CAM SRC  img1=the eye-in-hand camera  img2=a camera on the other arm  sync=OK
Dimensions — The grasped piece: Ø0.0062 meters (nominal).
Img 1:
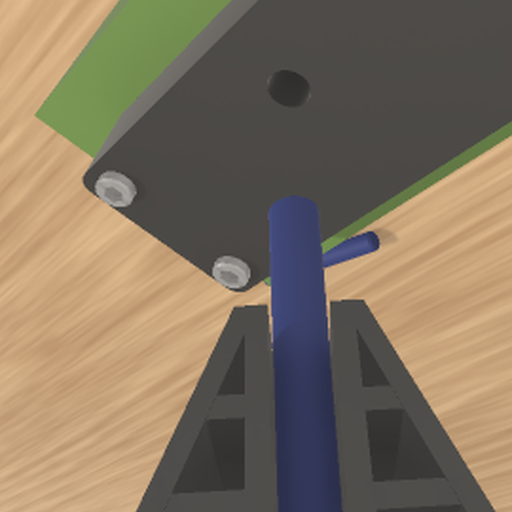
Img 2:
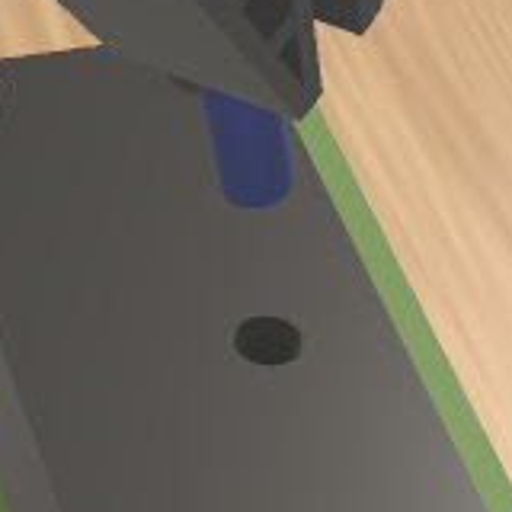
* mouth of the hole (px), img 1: (288, 89)
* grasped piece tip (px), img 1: (293, 208)
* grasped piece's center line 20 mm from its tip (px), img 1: (301, 349)
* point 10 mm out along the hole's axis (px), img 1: (271, 132)
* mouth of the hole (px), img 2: (267, 340)
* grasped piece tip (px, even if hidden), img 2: (257, 184)
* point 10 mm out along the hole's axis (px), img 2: (279, 261)
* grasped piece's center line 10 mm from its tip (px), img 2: (242, 110)
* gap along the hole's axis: 23.7 mm
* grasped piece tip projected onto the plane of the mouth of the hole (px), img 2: (231, 379)
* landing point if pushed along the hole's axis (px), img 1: (332, 94)
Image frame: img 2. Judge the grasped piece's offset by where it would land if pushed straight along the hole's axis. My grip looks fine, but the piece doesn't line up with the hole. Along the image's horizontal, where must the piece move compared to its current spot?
To the right of it.
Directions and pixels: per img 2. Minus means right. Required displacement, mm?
-2.8 mm
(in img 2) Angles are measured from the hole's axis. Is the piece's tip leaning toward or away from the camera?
It's leaning away from the camera.
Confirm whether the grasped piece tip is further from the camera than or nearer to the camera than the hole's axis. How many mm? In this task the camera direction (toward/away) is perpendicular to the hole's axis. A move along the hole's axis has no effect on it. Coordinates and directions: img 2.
nearer, 5.8 mm
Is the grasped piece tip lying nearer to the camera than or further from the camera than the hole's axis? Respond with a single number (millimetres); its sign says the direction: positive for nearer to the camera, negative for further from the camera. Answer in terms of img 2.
5.8
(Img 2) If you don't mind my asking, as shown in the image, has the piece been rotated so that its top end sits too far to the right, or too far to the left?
Its top end sits 12° too far to the left.
